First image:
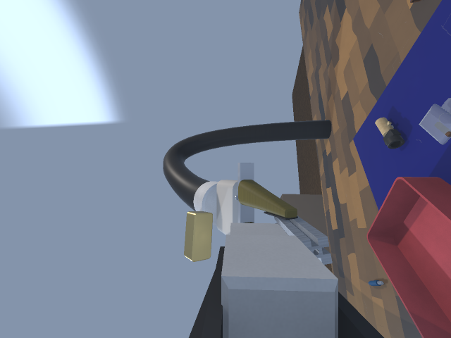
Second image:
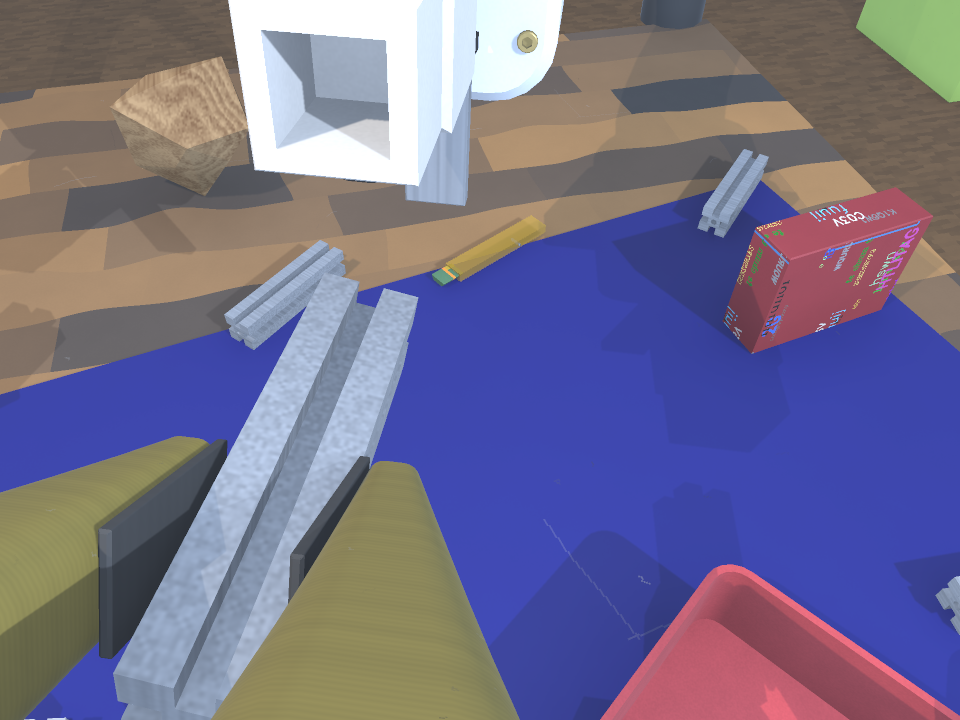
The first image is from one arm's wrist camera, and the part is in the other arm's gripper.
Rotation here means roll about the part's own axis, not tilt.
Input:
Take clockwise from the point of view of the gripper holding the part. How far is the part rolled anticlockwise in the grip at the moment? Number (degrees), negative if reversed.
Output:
-10

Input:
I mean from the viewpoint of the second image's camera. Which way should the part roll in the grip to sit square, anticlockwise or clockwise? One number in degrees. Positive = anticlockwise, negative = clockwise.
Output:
+10

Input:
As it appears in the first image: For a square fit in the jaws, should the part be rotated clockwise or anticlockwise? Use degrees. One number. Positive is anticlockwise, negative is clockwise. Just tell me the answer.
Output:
-10

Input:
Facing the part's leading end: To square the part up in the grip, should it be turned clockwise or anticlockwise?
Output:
clockwise
